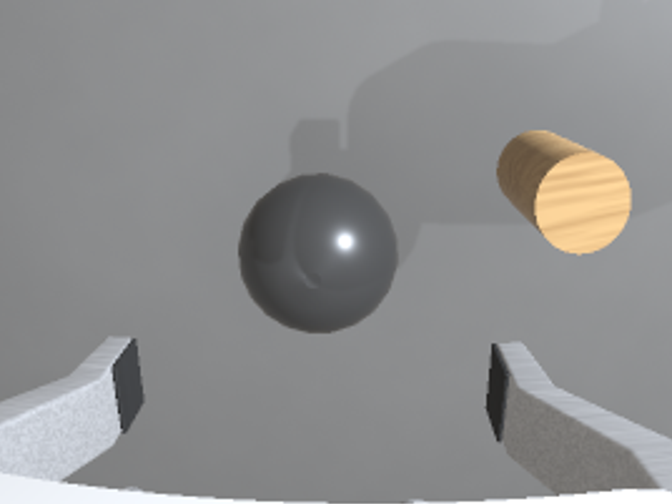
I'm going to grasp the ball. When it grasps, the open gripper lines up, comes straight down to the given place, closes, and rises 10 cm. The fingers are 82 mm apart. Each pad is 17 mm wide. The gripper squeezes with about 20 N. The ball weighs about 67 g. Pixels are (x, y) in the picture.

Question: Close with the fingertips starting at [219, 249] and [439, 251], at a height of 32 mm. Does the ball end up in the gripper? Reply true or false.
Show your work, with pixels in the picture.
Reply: Way in: clear.
The fingers overlap it by 28 mm from their tips.
Width at the pads: 59 mm
Once gripped, the pads press on it about 10° from head-on.
Weight: about 67 g
Center of mass: [318, 253], 2 mm horizontally from the middle of where it's gripped
The pads can hold that.
Answer: true
